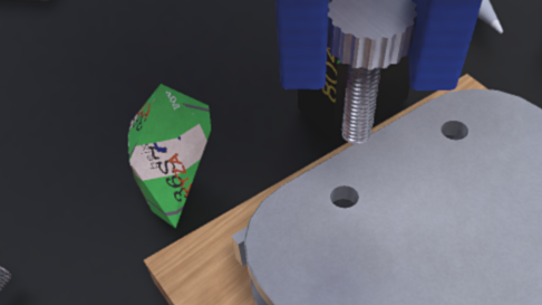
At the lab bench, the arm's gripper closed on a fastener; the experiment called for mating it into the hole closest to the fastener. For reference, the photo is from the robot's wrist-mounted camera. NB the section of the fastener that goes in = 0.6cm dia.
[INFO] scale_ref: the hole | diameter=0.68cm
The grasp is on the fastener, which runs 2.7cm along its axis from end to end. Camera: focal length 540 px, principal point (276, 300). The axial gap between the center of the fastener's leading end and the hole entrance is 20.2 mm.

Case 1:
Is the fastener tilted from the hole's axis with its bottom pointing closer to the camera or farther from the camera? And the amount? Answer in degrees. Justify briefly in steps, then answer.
If it were straight, the fastener would be seen about 46° from end-on
It's seen about 45° from end-on
Its rear end leans 46 - 45 = 1° closer to the camera, so its bottom points farther from the camera
=> farther, 1°
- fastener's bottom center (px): (356, 133)
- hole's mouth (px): (344, 196)
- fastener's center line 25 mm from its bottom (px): (370, 19)
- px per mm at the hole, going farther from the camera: 3.3
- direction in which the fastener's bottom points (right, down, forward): [0.04, 0.47, 0.88]
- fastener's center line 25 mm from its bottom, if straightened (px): (368, 18)
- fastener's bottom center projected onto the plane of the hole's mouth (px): (349, 197)
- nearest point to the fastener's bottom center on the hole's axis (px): (350, 132)
